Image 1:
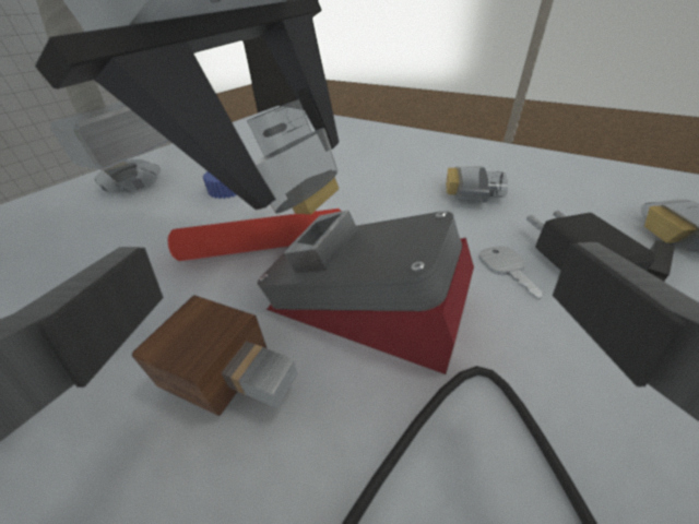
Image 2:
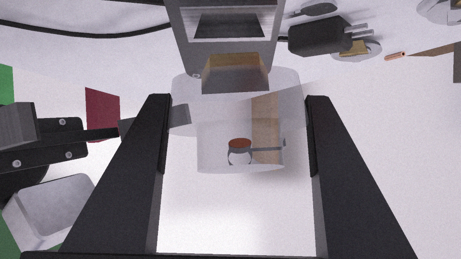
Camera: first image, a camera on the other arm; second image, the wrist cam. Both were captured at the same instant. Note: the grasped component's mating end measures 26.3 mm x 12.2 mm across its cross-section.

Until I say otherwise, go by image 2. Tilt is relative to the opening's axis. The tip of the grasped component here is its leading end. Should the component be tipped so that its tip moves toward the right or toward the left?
Its tip should move toward the right.
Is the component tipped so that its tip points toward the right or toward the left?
Its tip points toward the left.
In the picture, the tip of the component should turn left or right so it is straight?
right
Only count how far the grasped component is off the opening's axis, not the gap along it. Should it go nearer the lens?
Yes
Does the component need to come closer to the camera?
Yes.
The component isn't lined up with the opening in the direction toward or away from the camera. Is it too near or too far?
Too far
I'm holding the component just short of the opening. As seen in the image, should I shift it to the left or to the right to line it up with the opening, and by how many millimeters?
To the left, 2 mm
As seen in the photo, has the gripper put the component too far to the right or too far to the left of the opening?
It has put it too far to the right.
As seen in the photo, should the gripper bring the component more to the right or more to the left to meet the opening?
It should bring it more to the left.
